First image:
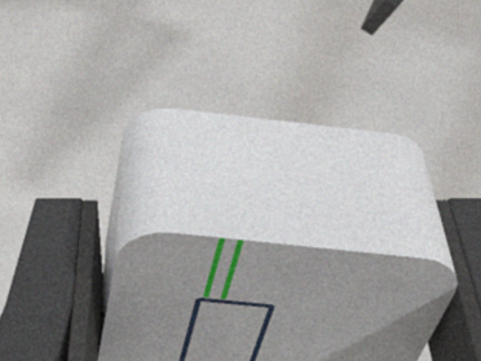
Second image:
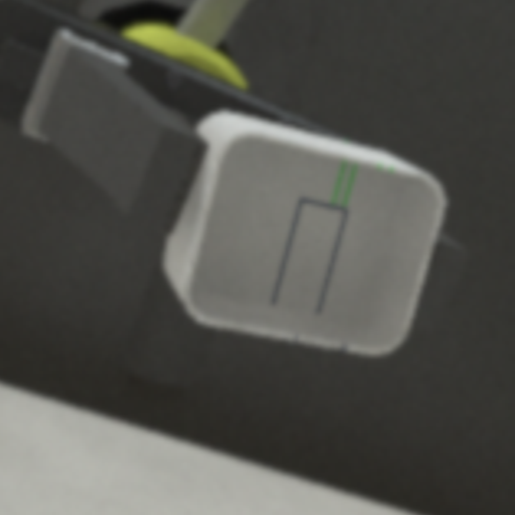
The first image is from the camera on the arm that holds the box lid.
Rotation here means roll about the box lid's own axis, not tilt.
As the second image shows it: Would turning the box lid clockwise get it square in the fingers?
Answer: yes
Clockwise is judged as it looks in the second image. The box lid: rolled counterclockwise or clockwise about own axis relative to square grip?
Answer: counterclockwise
